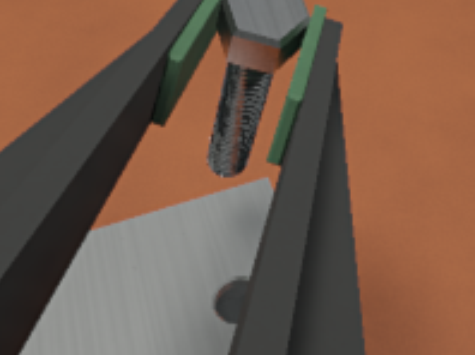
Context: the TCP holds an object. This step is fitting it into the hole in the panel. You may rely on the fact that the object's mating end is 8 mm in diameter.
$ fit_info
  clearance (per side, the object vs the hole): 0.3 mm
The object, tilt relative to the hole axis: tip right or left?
Left
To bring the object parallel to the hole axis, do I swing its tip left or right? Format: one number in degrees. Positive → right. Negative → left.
8
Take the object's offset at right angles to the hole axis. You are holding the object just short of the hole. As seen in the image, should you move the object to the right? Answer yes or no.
Yes
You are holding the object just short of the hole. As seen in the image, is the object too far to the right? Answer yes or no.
No
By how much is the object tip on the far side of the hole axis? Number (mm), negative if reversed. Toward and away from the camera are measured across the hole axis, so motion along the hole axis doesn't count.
11.6
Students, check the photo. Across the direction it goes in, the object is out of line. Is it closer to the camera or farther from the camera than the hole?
Farther
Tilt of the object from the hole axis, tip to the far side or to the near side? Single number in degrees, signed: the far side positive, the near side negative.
18
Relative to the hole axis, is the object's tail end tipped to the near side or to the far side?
Near side
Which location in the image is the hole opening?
(238,299)
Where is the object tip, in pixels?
(227,158)
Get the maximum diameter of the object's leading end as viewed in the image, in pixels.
41 px
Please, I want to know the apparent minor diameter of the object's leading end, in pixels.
39 px
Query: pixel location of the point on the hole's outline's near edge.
(238,321)
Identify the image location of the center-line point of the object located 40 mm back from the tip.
(260,29)
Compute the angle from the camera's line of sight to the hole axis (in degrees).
36 deg
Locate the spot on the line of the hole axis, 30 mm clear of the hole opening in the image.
(235,176)
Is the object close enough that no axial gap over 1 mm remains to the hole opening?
No
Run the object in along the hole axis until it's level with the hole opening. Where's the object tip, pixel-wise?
(230,244)
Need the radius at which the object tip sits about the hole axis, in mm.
11.7 mm
